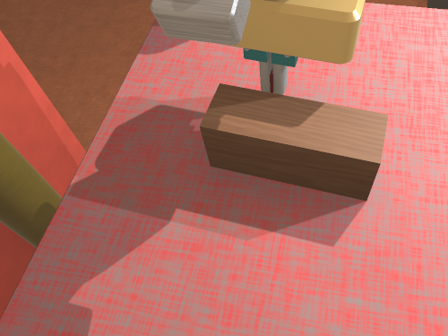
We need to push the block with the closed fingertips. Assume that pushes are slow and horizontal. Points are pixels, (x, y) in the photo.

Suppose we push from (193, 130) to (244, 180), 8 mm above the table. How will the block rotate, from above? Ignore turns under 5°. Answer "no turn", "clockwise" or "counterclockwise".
counterclockwise
